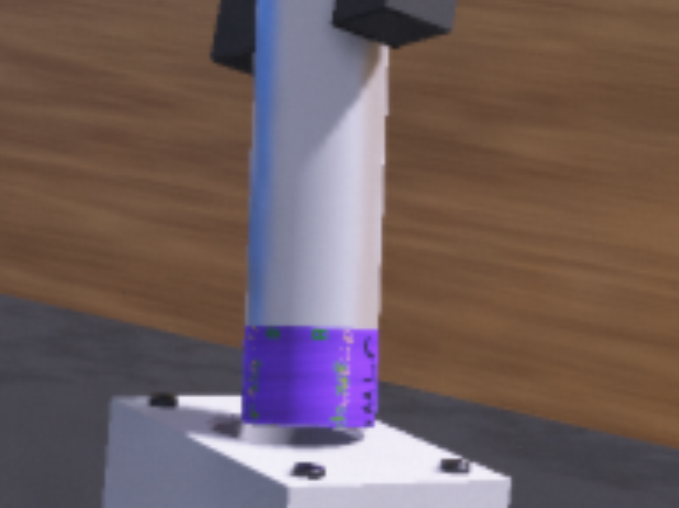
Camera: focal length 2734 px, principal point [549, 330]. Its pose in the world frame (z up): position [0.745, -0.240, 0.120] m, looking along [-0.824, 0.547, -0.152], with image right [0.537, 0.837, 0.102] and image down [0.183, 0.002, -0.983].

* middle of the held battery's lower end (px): [308, 426]
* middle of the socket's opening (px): [285, 429]
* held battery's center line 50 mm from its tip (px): [321, 62]
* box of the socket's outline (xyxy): [212, 414, 358, 445]
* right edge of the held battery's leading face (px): [374, 428]
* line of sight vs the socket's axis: 79 degrees
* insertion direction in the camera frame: [-0.10, 0.98, 0.15]
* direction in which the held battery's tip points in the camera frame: [-0.03, 1.00, -0.02]
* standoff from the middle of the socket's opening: 1.7 mm
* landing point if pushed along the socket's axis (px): [307, 438]
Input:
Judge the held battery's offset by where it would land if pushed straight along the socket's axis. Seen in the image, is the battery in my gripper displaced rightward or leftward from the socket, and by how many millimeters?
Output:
Rightward, 3.0 mm
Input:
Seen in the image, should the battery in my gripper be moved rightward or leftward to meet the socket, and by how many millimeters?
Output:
Leftward, 3.0 mm
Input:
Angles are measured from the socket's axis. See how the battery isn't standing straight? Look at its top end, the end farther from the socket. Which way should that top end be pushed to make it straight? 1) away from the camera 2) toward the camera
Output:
2
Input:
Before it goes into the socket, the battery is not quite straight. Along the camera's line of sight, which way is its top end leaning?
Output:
Away from the camera
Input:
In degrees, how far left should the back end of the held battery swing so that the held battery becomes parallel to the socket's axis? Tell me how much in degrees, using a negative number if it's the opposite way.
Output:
-3
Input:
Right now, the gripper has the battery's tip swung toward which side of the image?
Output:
Right
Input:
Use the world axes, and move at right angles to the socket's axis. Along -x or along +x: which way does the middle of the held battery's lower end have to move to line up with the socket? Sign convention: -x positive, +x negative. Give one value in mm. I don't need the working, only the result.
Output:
5.6
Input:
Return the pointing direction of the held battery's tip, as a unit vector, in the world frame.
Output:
[0.18, -0.04, -0.98]
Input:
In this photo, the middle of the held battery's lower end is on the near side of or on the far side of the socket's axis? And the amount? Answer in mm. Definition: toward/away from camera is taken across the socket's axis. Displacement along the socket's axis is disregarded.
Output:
Can't tell exactly from this view: probably between 12.0 mm to the near side and 1.0 mm to the near side. A closer look or another angle would help.
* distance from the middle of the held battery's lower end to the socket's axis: 5.6 mm
